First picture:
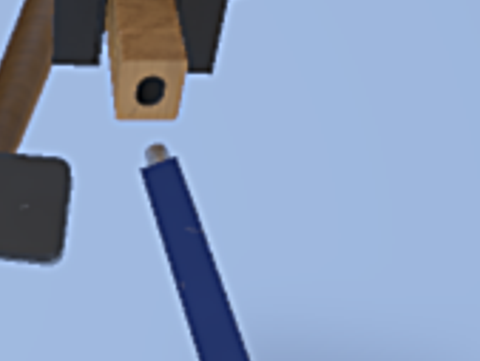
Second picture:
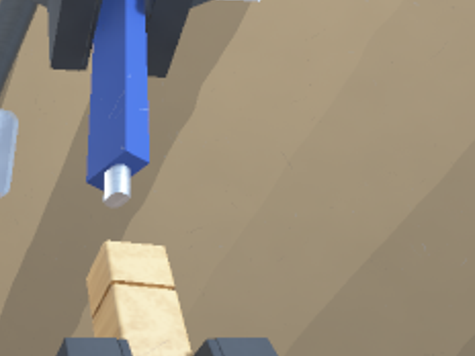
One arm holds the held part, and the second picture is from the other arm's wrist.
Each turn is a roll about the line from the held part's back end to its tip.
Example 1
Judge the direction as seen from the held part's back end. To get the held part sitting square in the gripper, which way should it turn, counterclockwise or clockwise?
Clockwise
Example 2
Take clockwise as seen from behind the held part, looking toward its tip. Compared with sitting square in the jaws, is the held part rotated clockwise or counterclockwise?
Counterclockwise
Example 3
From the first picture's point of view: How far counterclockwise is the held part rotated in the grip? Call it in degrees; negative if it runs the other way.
28
